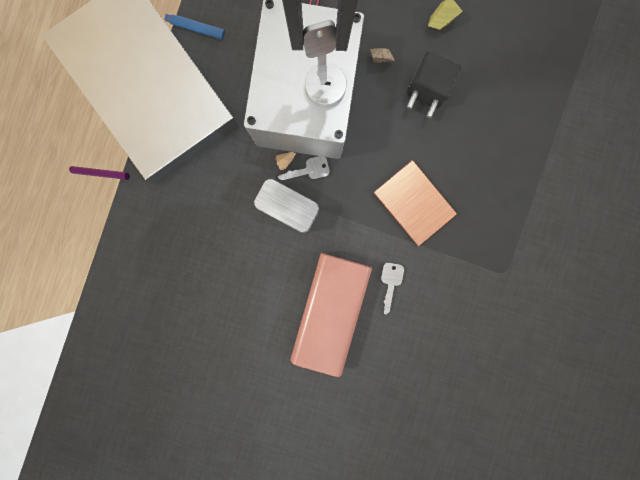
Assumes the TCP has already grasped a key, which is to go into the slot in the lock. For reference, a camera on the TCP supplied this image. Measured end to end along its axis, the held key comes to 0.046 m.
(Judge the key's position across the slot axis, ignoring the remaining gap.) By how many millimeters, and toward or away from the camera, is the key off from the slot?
3.9 mm toward the camera.

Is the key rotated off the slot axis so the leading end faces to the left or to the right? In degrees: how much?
3° right

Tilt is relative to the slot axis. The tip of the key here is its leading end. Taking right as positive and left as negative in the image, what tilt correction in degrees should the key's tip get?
-3°

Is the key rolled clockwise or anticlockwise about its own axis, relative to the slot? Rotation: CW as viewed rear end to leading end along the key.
anticlockwise

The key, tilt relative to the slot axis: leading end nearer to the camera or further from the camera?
nearer

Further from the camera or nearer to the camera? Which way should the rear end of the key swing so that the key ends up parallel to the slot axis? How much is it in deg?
4° nearer

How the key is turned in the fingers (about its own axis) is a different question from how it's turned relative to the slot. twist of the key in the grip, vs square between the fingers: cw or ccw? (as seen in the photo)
ccw
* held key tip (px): [322, 83]
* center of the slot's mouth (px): [325, 83]
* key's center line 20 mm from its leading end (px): [320, 62]
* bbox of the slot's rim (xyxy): [320, 80, 331, 85]
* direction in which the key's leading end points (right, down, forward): [0.05, 0.08, 1.00]
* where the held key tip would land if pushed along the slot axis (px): [322, 88]
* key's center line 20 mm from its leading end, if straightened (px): [322, 64]
